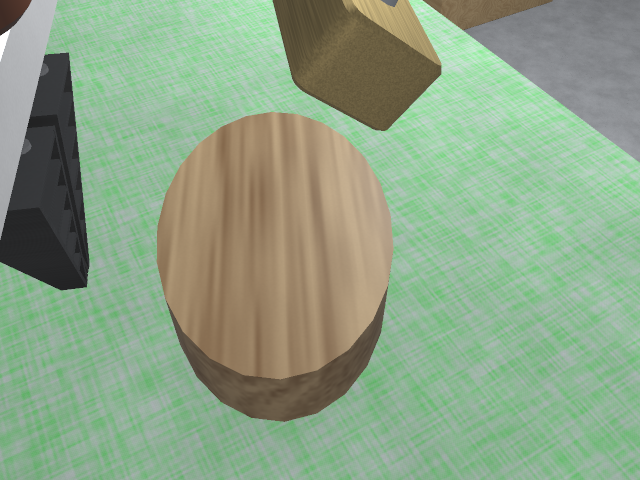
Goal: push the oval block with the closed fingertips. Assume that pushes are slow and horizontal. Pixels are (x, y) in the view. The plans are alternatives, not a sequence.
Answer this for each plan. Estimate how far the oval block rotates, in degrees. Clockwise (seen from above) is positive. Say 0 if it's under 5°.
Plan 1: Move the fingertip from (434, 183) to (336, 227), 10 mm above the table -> 0
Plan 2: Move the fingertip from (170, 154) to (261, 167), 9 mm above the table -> 20
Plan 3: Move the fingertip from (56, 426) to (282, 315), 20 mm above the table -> -20
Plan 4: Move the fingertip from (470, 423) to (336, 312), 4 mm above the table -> 0
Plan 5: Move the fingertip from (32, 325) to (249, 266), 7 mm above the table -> 0
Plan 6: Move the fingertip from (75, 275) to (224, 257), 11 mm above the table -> 0
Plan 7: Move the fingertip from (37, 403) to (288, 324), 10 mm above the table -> -24
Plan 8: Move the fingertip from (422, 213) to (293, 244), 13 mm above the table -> 0
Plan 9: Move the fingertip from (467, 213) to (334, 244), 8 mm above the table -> 0
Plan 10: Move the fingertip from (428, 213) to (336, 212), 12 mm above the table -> -6
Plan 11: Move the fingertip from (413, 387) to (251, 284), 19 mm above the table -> 23
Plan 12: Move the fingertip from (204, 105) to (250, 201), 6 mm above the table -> 0
